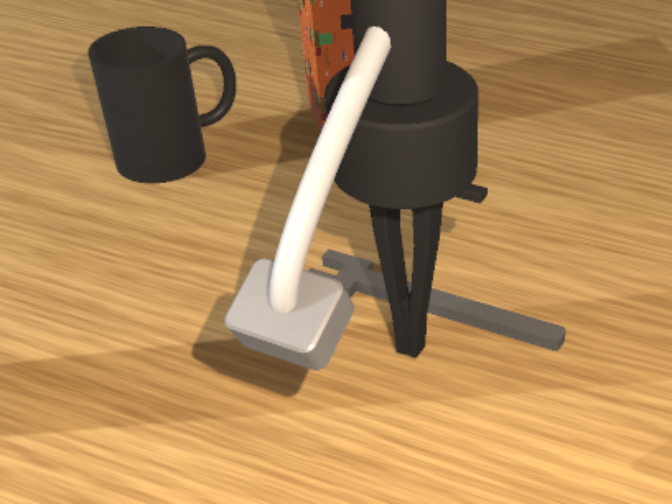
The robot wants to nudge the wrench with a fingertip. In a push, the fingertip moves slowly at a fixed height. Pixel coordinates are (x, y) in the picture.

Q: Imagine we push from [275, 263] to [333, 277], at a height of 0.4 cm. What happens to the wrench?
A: It slides along with almost no turn.
